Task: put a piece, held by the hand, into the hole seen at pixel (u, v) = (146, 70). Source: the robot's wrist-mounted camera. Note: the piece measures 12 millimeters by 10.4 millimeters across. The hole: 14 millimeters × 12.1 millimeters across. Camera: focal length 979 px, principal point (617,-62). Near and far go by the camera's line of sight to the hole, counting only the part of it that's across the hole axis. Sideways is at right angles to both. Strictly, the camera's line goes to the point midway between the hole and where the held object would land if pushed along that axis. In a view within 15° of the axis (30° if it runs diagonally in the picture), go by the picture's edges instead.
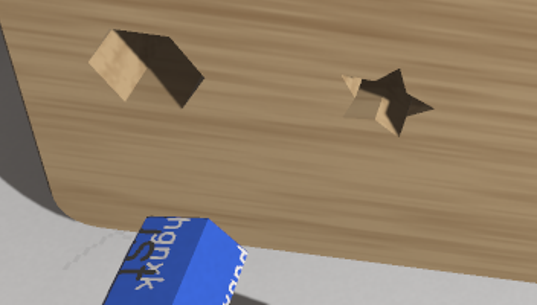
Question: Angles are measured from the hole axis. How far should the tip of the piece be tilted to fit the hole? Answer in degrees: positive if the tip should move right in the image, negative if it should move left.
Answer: +2°

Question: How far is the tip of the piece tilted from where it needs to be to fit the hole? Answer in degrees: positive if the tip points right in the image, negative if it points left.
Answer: -2°

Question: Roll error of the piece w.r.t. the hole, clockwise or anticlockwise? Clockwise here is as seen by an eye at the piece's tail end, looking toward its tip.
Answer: Anticlockwise

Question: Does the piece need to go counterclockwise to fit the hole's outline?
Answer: No

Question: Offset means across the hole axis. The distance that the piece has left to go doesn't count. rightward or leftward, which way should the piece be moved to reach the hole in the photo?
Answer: leftward
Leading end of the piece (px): (189,247)
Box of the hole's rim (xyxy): [90, 29, 201, 108]
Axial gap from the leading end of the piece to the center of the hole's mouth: 23.0 mm
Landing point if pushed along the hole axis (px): (266,89)
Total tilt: 3 deg
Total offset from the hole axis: 14.4 mm
